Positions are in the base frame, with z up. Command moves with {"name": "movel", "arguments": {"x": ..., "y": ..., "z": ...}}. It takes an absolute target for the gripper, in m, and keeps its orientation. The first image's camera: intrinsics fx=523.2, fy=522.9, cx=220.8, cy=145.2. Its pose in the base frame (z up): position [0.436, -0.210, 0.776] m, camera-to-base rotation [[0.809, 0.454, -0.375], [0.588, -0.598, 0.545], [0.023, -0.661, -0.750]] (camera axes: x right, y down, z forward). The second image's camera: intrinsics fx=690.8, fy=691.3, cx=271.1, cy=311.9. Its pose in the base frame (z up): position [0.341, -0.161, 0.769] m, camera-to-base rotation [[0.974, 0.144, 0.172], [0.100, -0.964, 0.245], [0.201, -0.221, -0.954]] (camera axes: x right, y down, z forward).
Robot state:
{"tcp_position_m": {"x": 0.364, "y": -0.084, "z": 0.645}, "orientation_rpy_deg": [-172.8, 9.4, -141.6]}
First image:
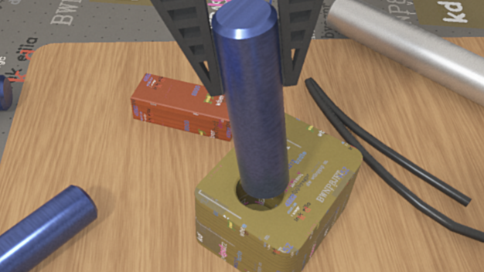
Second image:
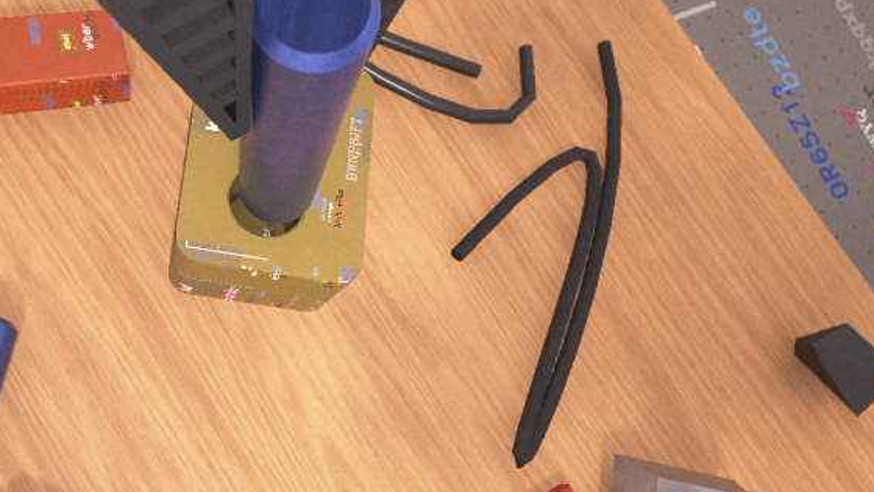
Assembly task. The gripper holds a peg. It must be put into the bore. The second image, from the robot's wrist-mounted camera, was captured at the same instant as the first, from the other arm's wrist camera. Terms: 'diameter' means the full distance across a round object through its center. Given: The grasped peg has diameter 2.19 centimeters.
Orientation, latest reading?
[-172.8, 9.4, -141.6]
